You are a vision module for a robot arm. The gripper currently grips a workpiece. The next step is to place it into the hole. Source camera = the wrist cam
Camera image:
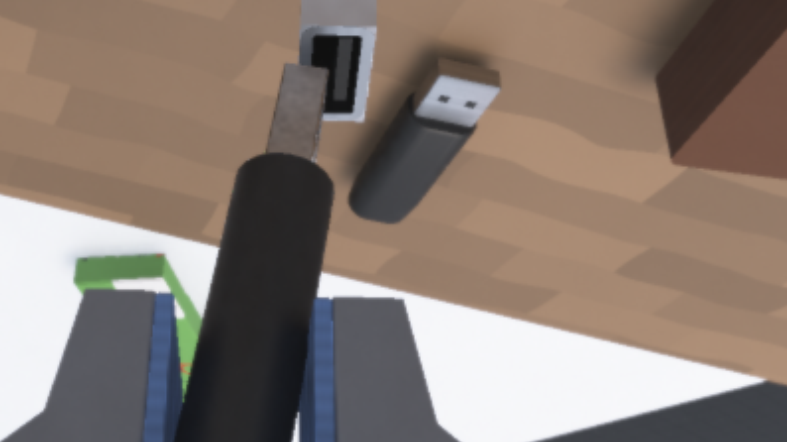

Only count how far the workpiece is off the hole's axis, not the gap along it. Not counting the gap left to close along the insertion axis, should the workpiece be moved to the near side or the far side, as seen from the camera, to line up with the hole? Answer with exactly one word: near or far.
near
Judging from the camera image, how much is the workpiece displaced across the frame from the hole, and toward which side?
3.2 mm toward the left
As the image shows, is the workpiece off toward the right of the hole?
No
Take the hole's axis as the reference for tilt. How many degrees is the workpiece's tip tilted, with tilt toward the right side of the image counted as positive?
7°
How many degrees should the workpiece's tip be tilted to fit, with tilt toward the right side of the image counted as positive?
-7°
